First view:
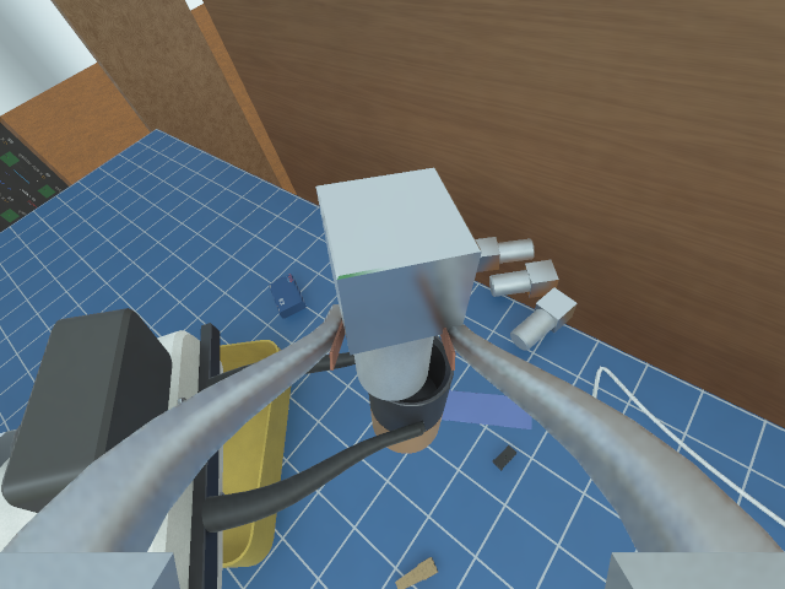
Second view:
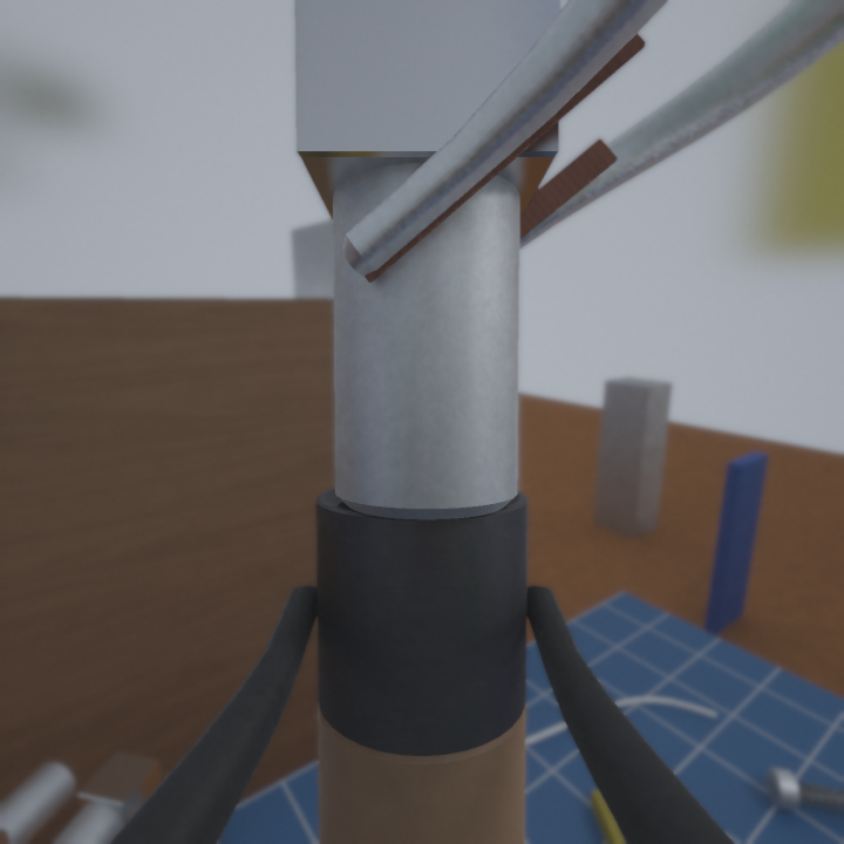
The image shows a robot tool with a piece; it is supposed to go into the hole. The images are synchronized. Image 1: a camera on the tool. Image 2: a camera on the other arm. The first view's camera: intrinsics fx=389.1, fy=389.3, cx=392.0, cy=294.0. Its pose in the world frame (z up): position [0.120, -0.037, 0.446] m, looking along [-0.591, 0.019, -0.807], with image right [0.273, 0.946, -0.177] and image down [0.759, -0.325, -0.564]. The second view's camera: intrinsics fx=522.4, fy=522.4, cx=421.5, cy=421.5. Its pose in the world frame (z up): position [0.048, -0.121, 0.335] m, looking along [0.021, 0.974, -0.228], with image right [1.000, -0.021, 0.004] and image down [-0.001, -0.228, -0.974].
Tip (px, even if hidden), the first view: (392, 368)
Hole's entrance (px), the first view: (409, 363)
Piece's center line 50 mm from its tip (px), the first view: (392, 290)
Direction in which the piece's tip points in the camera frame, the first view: [0.00, 0.61, 0.79]
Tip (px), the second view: (426, 501)
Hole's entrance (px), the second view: (422, 494)
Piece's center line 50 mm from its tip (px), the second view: (426, 178)
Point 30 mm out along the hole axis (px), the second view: (422, 318)
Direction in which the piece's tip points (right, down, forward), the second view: [0.00, 1.00, 0.04]
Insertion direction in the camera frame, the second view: [0.00, 1.00, 0.04]
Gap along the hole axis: 0 mm
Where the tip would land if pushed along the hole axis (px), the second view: (426, 502)
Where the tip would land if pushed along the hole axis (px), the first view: (392, 369)
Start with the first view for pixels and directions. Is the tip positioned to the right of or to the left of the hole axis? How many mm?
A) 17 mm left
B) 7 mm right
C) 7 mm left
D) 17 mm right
C
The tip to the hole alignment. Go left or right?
Right
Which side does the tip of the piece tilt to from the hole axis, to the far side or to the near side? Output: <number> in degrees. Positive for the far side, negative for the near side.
0.0
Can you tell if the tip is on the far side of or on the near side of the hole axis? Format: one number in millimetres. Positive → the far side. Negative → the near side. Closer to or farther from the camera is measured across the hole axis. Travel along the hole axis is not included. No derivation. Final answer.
-3
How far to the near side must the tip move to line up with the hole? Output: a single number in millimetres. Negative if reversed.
-3
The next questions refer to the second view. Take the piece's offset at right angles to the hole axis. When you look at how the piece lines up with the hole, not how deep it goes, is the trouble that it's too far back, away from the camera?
No
